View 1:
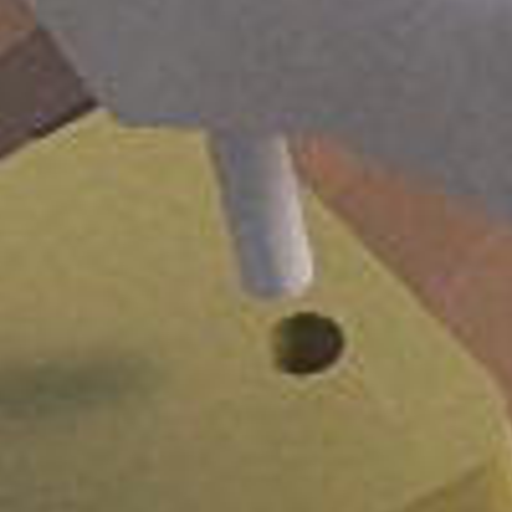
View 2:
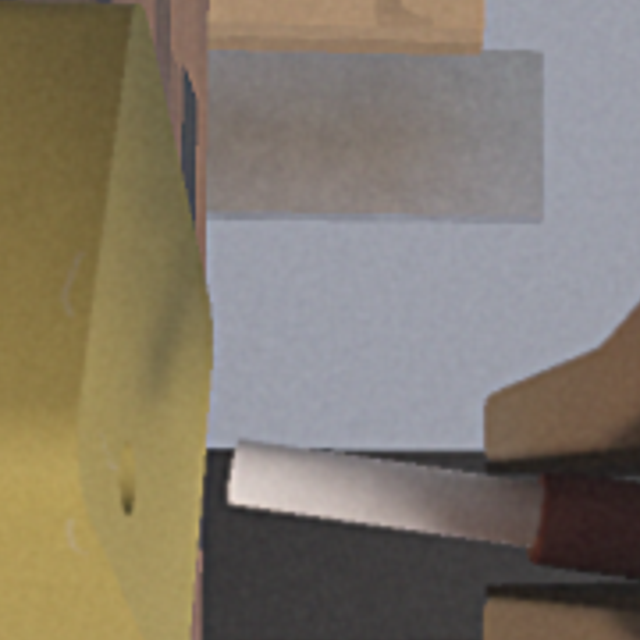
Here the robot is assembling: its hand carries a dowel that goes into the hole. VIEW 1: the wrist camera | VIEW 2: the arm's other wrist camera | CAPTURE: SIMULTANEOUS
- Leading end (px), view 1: (275, 275)
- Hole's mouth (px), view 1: (303, 343)
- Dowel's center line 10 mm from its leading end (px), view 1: (253, 179)
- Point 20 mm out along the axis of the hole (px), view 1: (253, 182)
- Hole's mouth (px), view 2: (127, 478)
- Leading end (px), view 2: (234, 470)
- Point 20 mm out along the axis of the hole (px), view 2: (350, 479)
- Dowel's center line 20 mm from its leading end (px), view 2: (451, 503)
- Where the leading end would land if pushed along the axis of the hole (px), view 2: (127, 470)
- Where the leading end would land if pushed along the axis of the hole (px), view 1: (299, 350)
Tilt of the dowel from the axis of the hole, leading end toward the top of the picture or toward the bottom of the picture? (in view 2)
Up
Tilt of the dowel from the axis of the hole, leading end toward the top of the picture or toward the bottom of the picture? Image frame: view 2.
Up
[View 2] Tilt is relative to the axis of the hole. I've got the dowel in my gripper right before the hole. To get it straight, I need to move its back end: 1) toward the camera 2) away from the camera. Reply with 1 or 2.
1
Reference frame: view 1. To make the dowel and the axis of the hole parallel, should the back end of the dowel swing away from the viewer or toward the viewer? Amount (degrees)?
8.3° toward
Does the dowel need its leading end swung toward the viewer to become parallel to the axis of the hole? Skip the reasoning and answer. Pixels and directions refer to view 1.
No
